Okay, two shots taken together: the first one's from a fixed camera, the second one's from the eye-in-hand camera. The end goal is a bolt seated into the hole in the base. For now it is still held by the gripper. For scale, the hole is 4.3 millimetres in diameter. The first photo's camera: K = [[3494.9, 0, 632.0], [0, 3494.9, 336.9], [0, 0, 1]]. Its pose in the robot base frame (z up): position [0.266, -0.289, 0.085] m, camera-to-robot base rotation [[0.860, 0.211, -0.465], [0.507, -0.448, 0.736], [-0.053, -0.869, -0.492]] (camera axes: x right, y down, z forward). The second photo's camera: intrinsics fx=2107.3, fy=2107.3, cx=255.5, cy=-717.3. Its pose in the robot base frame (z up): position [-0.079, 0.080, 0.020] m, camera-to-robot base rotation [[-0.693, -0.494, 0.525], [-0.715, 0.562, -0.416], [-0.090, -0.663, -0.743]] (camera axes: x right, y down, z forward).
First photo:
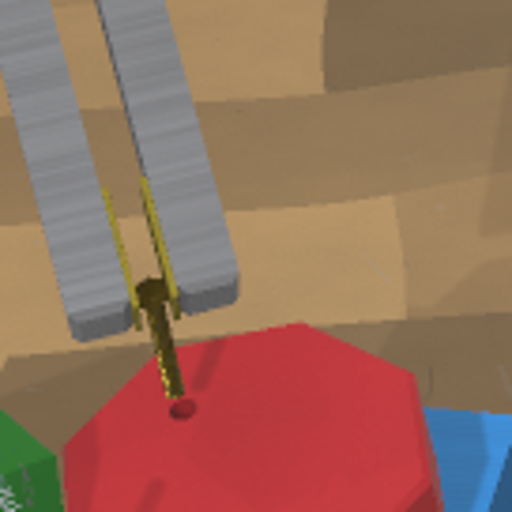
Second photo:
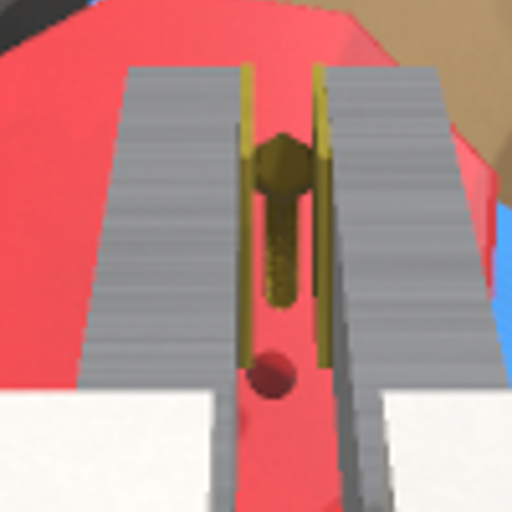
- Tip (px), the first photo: (175,393)
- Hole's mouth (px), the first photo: (183,409)
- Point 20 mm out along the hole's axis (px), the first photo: (153,317)
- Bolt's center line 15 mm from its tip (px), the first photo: (157,317)
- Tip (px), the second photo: (281,294)
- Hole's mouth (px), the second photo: (271,375)
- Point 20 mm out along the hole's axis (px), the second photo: (288,238)
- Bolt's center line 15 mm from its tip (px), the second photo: (282,199)
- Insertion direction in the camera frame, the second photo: [-0.07, 0.84, 0.55]
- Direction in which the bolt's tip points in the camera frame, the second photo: [0.00, 0.80, 0.60]
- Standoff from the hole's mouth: 0.0070 m
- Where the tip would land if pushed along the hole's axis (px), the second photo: (275,340)
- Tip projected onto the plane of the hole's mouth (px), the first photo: (185,424)

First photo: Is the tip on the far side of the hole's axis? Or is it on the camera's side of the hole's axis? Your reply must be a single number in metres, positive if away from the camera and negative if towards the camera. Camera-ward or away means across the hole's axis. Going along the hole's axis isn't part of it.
-0.0031

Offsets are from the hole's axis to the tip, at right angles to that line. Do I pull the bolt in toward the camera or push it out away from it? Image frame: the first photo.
Push it out away from the camera, 3.1 mm.

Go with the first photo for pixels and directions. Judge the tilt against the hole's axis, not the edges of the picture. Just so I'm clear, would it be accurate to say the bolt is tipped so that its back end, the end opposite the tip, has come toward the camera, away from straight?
No

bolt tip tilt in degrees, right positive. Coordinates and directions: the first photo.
-4
